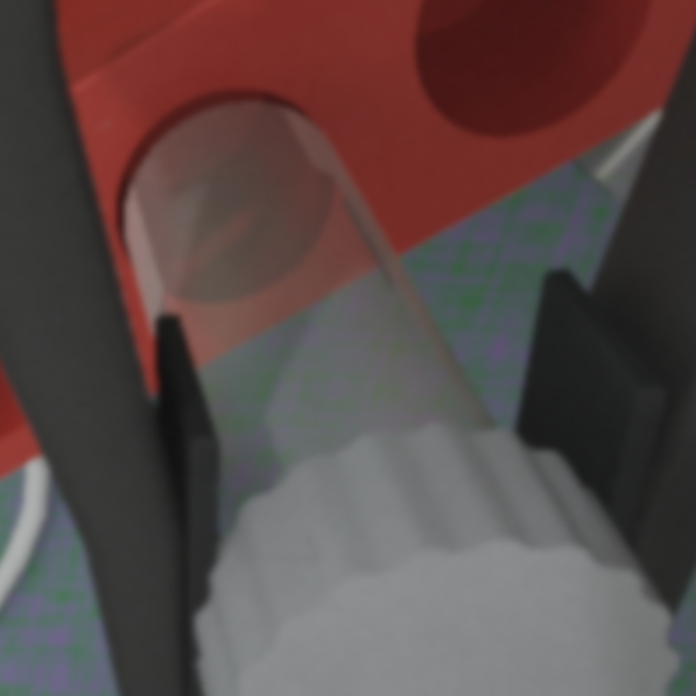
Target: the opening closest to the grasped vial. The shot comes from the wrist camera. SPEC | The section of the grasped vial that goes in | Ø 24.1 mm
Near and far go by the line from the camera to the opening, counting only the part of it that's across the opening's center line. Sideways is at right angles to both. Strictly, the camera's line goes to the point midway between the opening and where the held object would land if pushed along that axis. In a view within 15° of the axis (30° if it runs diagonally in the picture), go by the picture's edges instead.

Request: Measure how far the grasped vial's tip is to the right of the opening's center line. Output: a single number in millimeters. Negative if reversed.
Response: 0.4
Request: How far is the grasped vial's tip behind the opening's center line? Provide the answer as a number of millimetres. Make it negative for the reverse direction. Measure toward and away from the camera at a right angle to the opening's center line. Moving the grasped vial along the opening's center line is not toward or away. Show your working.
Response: Tip at (232, 209), opening at (224, 202)
Gap along the axis ≈ 4.1 mm
Pushed straight in, it lands at (225, 194)
Its miss has a component of 6.5 px toward the viewer
Scale that way ≈ 8.16 px/mm
Offset = 6.5 / 8.16 = 0.8 mm
=> -0.8
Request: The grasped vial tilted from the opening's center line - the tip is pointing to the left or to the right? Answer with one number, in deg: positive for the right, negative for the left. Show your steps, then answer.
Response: Tip at (232, 209)
50 mm back along its center line: (342, 471)
If it were straight, that would be at (358, 465)
The difference has a component of 17.2 px to the left
At about 12.67 px/mm, that's 17.2 / 12.67 = 1.4 mm
Its rear end leans asin(1.4 / 50) = 2° that way, so its tip points to the right
=> 2
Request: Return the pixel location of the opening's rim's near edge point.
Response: (178, 106)
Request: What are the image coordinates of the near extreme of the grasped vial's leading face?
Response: (192, 125)
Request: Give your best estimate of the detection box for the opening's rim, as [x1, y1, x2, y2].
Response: [115, 88, 334, 303]
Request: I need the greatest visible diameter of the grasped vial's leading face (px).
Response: 206
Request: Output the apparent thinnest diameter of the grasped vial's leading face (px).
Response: 178
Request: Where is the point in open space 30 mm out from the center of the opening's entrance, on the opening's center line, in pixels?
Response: (287, 332)
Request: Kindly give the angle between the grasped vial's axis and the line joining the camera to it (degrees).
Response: 27
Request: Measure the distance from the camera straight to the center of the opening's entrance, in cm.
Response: 16.0 cm
